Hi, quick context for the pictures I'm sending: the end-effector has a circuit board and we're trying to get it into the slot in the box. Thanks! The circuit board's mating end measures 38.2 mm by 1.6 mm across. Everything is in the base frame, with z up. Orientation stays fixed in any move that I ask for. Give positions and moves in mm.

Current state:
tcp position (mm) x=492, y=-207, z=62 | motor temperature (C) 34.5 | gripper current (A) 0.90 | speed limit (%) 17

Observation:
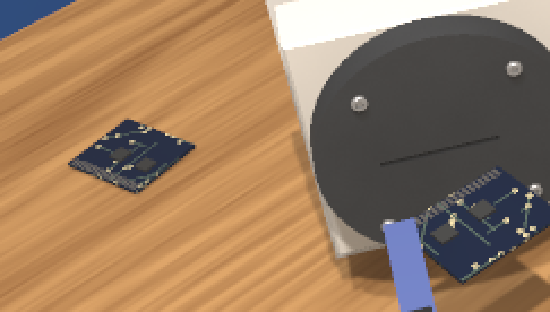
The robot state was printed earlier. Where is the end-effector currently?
x=492, y=-207, z=62

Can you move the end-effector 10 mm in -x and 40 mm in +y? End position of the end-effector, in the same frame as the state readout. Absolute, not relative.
x=482, y=-167, z=62
